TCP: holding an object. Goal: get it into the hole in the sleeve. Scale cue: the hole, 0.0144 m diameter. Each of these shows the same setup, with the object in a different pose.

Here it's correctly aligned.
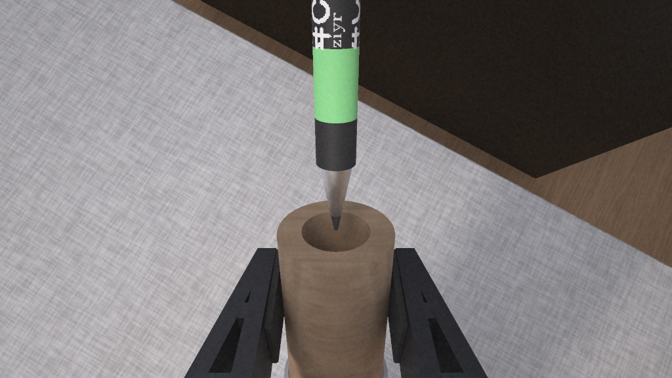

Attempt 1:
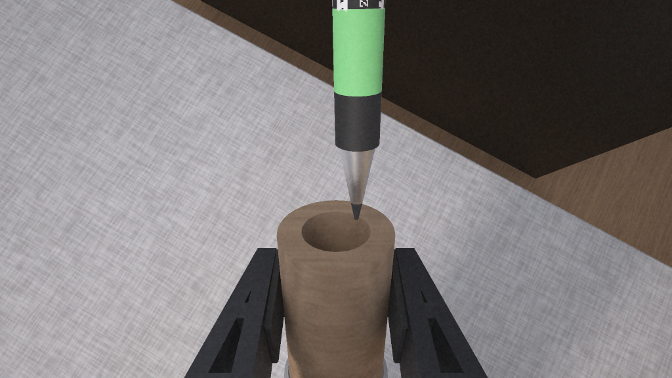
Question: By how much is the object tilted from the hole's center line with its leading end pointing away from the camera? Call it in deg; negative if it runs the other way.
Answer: -0.2
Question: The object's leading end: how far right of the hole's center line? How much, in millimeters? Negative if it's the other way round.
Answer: 4.0
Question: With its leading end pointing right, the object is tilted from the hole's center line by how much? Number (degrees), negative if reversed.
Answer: 1.0
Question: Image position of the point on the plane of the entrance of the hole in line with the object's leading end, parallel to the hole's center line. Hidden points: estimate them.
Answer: (355, 243)

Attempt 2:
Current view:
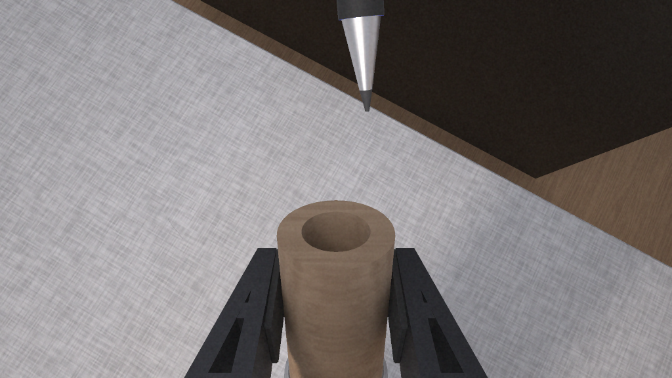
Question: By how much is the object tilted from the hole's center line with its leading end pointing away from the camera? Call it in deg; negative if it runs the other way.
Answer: -5.9
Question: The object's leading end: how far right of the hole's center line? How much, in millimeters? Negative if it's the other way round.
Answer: 5.6
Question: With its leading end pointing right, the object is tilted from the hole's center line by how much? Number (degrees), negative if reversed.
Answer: 5.9
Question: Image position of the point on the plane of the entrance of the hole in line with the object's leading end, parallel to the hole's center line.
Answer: (362, 225)

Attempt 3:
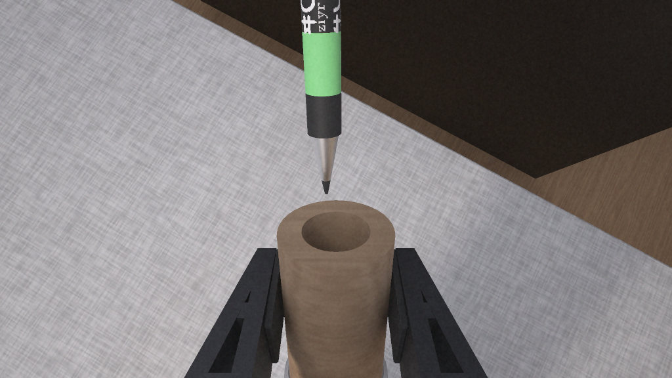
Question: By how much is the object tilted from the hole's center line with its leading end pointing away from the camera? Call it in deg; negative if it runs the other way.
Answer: -0.8
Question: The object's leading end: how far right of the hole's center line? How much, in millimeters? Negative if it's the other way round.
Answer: -2.1
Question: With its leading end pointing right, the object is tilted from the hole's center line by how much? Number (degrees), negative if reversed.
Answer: 0.8
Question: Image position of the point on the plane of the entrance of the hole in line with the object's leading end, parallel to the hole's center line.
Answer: (326, 196)
